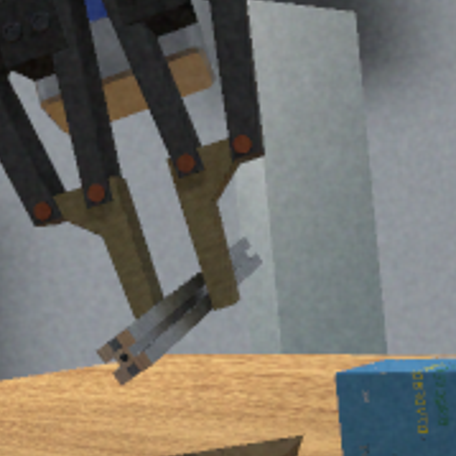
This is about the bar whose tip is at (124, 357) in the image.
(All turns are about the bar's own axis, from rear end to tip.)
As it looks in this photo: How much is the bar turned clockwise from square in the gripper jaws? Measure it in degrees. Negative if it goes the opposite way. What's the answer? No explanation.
-19
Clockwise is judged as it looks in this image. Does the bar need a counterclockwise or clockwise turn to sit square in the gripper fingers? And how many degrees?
clockwise, 19°
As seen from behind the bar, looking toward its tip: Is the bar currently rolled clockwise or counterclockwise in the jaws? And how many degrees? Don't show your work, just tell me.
clockwise, 19°
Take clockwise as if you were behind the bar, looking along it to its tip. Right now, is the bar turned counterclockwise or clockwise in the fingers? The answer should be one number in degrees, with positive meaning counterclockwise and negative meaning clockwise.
-19
